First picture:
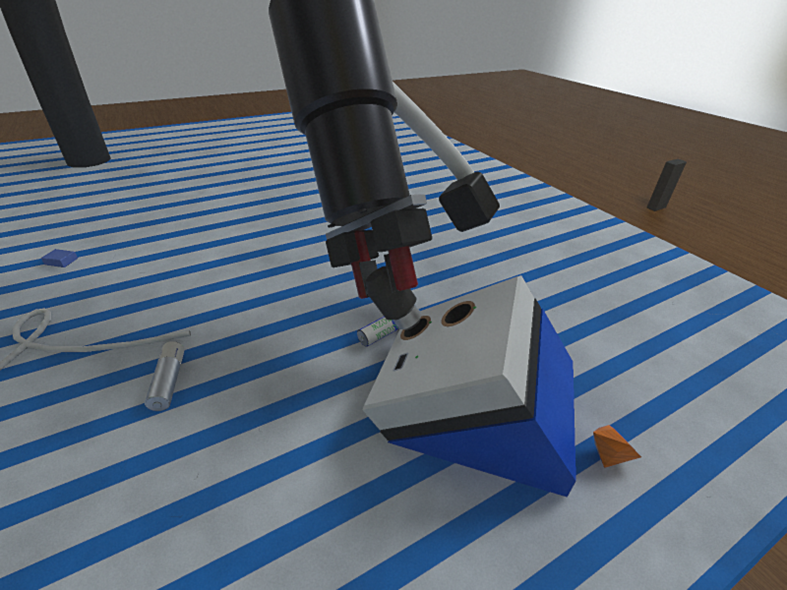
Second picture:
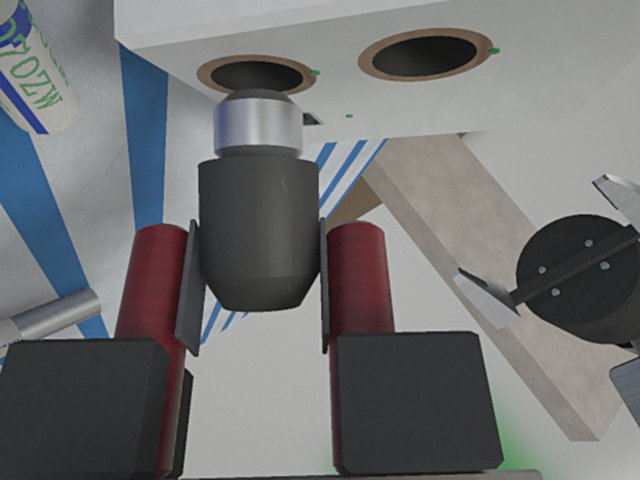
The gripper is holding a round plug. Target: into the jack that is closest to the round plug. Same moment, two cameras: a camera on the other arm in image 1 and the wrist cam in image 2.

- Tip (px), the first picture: (412, 323)
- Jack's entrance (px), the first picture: (415, 327)
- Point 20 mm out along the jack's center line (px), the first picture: (399, 305)
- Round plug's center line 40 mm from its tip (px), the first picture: (378, 277)
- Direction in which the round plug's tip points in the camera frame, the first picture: [0.55, 0.76, 0.35]
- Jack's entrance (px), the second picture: (257, 78)
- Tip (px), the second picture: (258, 99)
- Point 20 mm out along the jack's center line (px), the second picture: (259, 175)
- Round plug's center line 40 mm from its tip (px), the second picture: (261, 292)
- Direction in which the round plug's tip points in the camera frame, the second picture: [-0.02, -1.00, -0.01]
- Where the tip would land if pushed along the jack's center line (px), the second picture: (257, 78)
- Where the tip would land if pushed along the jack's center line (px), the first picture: (415, 327)
